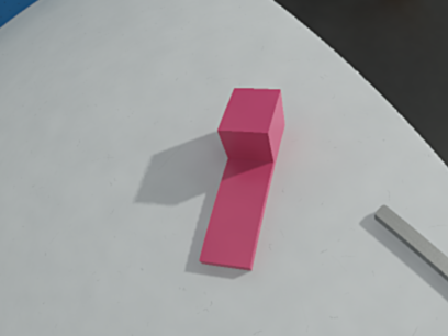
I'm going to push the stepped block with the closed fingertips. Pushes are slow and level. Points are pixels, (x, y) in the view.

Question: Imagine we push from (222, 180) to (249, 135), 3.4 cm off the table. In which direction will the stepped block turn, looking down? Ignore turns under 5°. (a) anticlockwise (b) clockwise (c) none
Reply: c
